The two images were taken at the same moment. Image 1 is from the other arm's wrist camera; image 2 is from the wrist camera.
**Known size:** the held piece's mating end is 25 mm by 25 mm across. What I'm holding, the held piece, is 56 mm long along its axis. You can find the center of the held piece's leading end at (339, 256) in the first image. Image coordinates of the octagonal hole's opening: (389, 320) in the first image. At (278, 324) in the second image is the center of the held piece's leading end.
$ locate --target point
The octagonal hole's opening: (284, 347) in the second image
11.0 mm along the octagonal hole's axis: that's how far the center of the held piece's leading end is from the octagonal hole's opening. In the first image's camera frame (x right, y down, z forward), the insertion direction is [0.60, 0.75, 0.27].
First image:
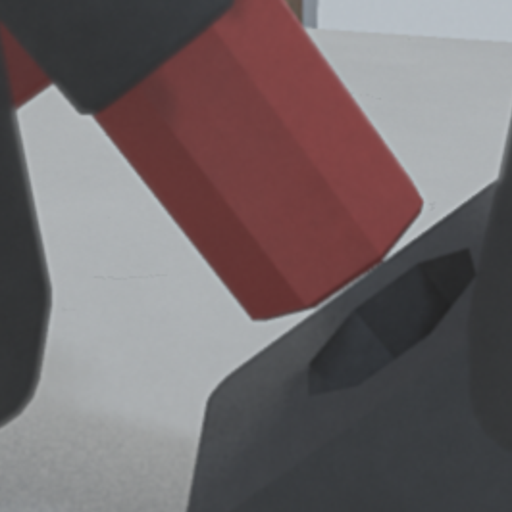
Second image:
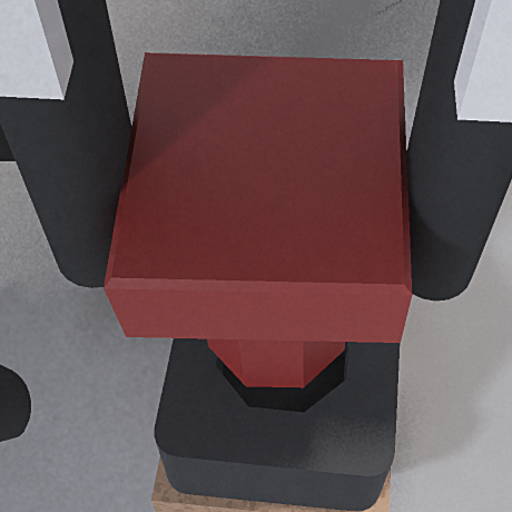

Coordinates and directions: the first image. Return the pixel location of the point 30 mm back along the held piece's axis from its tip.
(192, 58)
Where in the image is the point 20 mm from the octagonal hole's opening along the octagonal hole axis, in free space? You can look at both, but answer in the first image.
(290, 200)
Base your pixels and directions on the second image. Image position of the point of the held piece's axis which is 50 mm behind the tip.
(268, 184)
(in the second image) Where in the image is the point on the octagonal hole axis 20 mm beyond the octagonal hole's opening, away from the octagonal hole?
(286, 301)
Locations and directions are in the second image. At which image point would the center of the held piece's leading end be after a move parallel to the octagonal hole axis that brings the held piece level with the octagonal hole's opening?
(277, 348)
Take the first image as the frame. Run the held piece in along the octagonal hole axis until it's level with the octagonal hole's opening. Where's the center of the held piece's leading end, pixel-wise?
(393, 321)
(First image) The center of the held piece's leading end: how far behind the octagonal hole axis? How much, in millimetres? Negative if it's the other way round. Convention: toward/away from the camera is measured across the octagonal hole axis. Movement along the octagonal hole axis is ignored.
-1.3
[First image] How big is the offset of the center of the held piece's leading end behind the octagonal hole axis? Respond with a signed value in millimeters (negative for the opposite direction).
-1.3
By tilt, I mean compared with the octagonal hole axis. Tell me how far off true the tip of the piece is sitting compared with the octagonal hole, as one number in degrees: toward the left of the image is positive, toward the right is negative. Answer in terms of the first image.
2°
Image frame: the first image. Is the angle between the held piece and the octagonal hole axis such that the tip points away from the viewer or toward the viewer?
Away
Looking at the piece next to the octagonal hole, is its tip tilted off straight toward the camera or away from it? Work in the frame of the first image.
Its tip is tilted off away from the camera.
